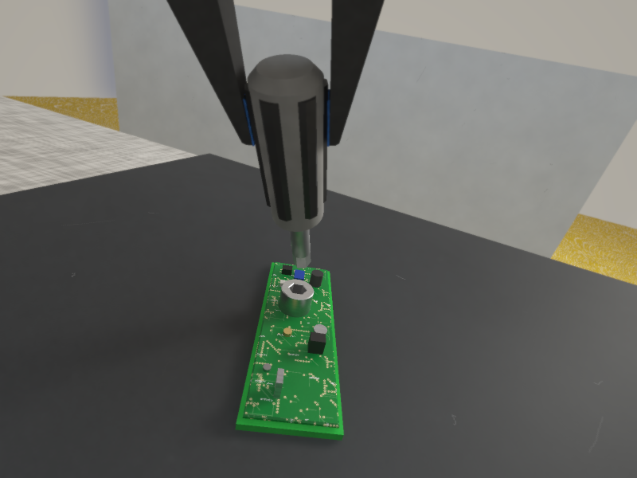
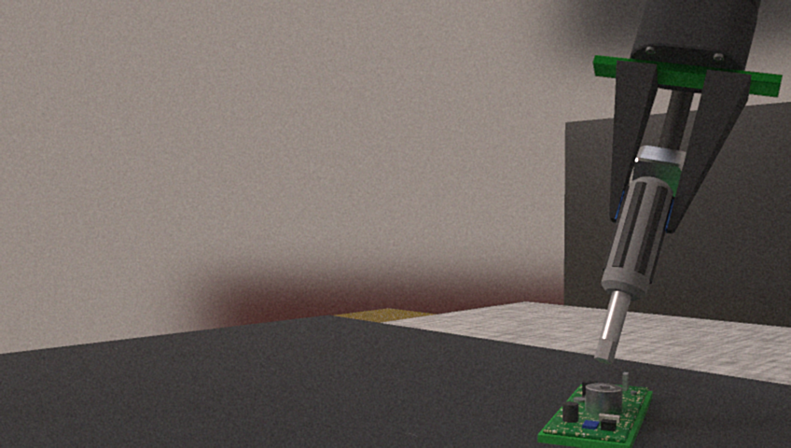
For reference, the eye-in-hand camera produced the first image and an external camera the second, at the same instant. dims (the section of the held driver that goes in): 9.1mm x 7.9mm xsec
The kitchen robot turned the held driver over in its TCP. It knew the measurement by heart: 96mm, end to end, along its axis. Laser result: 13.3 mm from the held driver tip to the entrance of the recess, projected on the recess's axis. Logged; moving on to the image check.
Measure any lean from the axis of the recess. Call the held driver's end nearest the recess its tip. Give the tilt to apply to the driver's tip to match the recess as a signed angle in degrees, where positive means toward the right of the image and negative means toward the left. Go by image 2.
+14.3°
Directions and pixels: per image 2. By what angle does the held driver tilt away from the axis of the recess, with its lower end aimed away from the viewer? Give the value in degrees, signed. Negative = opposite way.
-22.9
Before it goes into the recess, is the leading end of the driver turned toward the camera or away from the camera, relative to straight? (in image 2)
toward
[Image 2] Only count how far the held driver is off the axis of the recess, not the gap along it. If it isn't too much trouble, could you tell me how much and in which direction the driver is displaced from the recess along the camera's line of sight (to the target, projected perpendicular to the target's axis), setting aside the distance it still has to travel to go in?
4.9 mm toward the camera
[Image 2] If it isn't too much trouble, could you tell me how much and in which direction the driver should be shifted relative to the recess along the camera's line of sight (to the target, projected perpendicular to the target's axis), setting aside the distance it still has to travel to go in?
4.9 mm away from the camera
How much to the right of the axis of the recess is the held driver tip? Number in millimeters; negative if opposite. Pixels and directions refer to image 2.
-0.5
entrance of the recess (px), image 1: (297, 288)
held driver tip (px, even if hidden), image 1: (302, 262)
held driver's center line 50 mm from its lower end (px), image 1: (295, 190)
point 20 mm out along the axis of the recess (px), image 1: (304, 256)
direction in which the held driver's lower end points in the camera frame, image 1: [0.01, 0.62, 0.78]
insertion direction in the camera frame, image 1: [-0.19, 0.87, 0.45]
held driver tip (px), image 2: (603, 361)
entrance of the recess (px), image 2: (604, 387)
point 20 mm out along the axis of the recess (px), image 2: (604, 345)
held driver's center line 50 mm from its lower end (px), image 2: (629, 266)
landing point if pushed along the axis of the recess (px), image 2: (602, 389)
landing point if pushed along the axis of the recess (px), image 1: (297, 283)
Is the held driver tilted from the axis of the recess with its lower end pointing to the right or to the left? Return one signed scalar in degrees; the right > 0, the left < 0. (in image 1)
9.2
